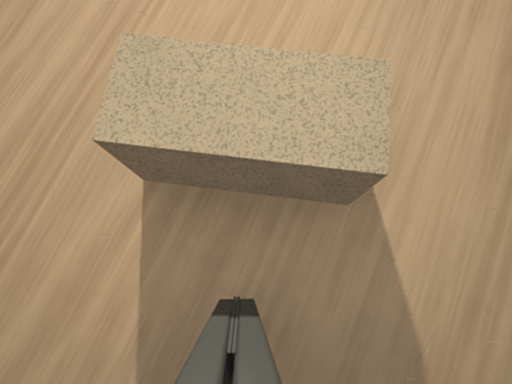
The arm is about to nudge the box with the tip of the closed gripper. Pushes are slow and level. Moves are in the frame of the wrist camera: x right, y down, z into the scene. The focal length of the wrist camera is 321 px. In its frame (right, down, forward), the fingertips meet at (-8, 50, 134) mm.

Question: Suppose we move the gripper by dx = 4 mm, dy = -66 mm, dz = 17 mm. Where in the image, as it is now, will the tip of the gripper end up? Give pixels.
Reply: (248, 157)

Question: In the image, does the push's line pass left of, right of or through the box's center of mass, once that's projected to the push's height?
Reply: Through it

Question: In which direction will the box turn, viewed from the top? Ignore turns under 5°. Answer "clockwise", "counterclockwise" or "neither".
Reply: neither
